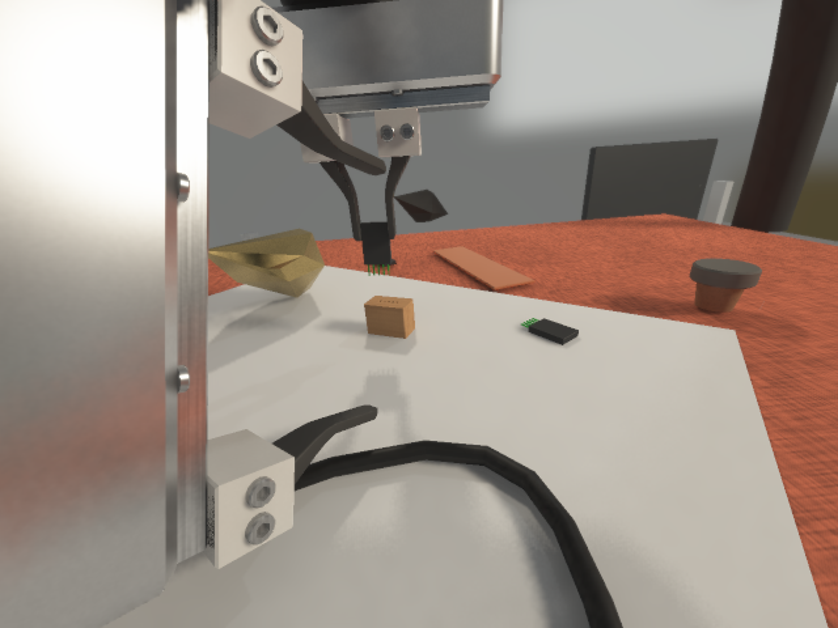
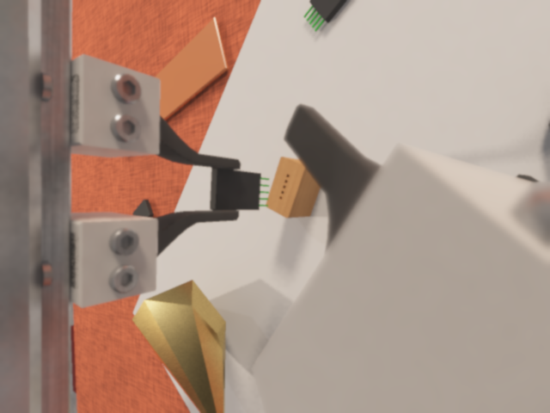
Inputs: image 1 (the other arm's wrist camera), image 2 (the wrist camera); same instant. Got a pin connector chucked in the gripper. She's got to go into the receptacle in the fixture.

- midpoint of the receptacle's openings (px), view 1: [388, 301]
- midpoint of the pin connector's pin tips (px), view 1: [379, 275]
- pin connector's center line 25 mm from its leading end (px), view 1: [374, 225]
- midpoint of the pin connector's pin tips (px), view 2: [268, 192]
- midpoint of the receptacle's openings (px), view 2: [284, 187]
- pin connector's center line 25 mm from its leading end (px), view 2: [217, 189]
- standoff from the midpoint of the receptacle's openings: 17 mm
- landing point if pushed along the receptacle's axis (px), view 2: [293, 193]
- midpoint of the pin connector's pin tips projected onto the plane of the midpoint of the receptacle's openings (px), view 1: [382, 305]
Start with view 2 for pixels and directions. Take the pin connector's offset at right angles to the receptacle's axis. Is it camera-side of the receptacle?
Yes.
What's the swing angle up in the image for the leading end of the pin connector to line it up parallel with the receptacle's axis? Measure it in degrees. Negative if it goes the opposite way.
+1
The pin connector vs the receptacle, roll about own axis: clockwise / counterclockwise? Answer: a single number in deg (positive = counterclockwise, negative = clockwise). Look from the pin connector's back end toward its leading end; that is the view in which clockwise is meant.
+19
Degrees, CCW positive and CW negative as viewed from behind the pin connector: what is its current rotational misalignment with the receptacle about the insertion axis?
19°
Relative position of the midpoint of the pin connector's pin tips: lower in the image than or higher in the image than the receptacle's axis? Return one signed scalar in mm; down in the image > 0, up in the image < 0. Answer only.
+2
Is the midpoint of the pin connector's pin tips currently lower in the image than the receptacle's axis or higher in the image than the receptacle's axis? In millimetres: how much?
lower, 2 mm
